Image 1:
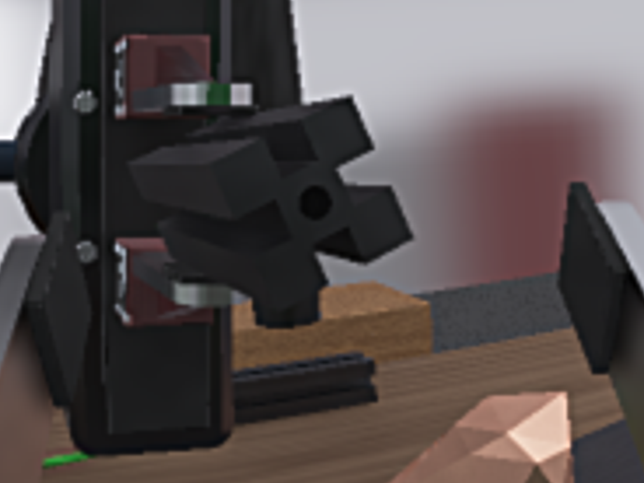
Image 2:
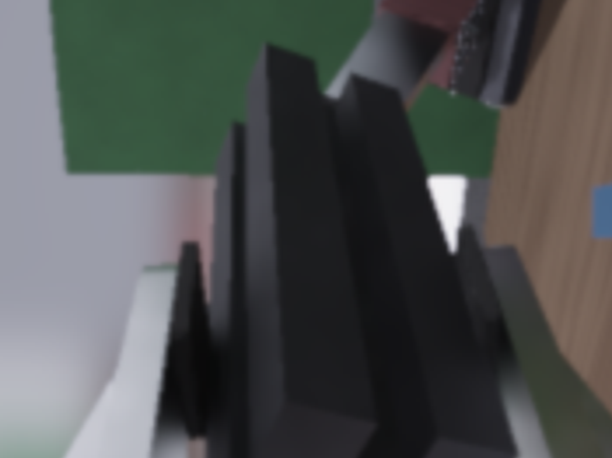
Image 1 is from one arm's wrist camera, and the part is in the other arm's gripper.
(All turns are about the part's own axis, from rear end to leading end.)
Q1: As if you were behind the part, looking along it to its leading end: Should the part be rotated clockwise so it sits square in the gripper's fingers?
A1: no
